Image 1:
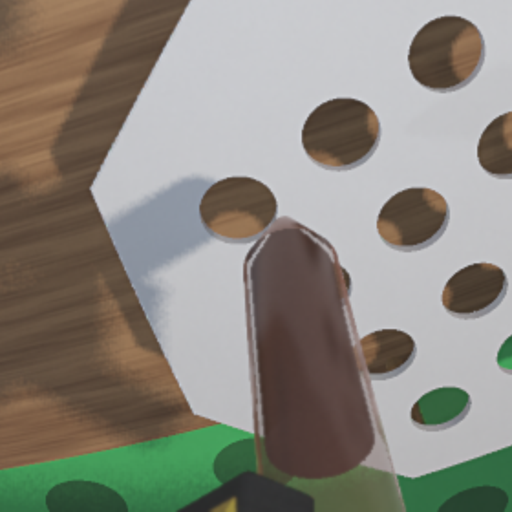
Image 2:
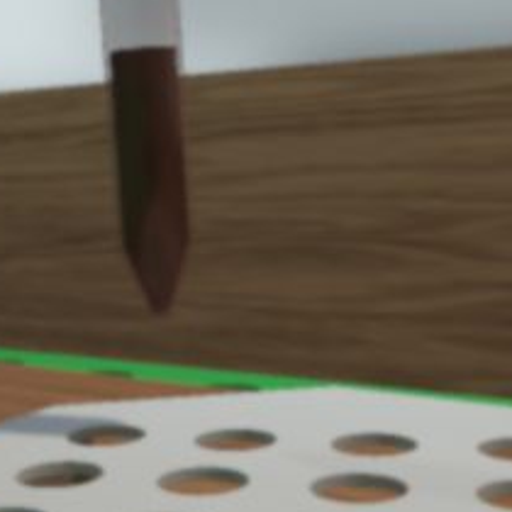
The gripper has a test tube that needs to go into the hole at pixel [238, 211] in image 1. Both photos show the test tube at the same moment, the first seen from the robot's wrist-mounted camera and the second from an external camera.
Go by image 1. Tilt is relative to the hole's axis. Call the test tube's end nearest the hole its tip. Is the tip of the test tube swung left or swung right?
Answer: It's swung right.
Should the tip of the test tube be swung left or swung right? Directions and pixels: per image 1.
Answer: It should be swung left.
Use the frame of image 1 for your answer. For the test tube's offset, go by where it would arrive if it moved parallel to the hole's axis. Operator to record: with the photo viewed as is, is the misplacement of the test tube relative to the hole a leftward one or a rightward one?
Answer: Rightward
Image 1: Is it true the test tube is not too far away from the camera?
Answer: Yes
